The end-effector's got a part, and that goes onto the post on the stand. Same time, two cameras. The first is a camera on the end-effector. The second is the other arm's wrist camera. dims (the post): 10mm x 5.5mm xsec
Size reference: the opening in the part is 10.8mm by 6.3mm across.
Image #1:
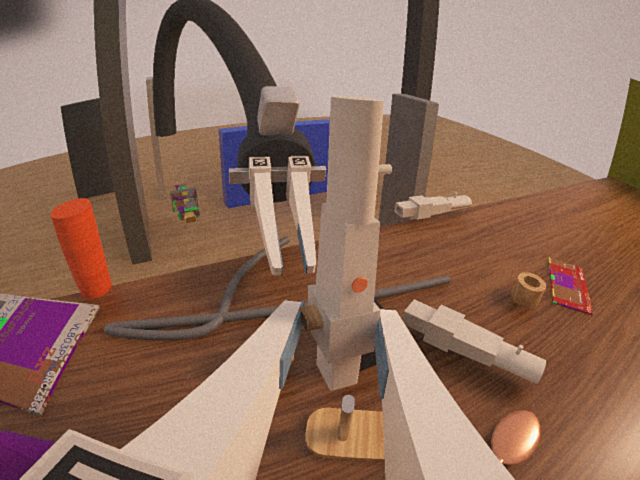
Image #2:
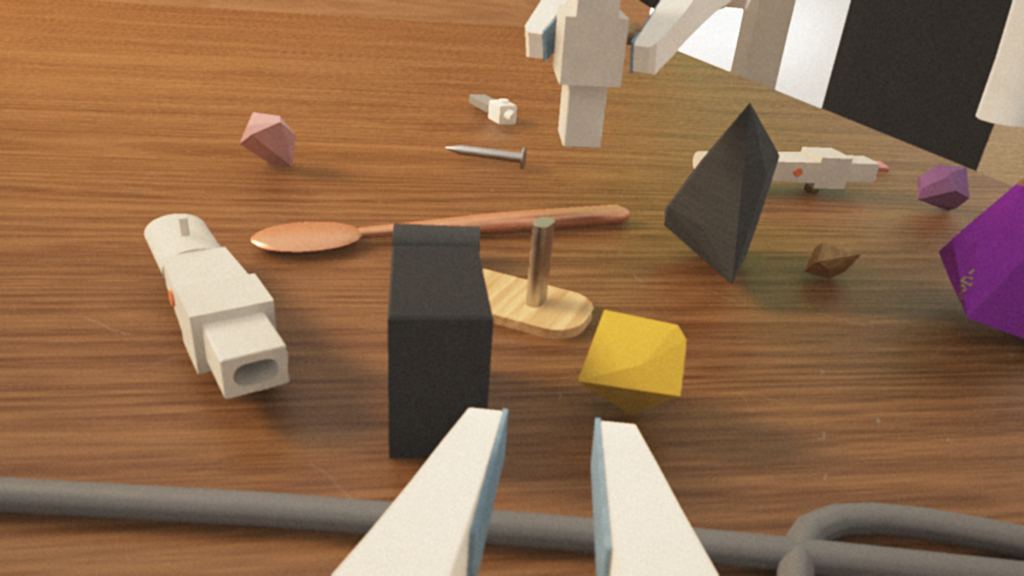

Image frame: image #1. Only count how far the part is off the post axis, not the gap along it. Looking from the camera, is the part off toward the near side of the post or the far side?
Near side
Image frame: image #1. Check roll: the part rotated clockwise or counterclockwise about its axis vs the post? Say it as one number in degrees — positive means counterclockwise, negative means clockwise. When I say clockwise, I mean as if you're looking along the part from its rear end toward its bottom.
26
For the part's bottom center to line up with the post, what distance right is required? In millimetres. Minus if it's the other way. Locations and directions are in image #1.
7
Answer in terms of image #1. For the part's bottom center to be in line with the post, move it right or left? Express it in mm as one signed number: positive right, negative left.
7
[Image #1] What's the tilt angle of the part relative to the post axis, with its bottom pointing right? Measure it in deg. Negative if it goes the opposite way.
1
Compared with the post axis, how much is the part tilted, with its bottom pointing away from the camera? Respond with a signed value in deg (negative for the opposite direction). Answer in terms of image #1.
-5
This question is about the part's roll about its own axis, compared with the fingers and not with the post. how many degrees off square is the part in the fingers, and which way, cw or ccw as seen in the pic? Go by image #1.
27° ccw
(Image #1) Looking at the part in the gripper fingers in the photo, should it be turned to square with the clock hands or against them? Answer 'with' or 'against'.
with
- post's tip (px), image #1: (348, 403)
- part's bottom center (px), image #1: (336, 373)
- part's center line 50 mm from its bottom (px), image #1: (345, 263)
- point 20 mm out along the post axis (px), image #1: (352, 378)
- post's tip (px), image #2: (544, 222)
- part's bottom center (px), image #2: (578, 139)
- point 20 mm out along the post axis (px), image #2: (550, 161)
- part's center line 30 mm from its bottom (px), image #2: (589, 36)
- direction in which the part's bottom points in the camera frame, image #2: [-0.05, 0.85, 0.52]
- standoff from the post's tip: 27 mm
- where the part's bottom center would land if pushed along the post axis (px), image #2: (569, 222)
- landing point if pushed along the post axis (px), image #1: (332, 410)
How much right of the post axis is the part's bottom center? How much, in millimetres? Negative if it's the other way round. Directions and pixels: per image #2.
8
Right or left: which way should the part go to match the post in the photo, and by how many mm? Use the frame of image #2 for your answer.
Left, 8 mm
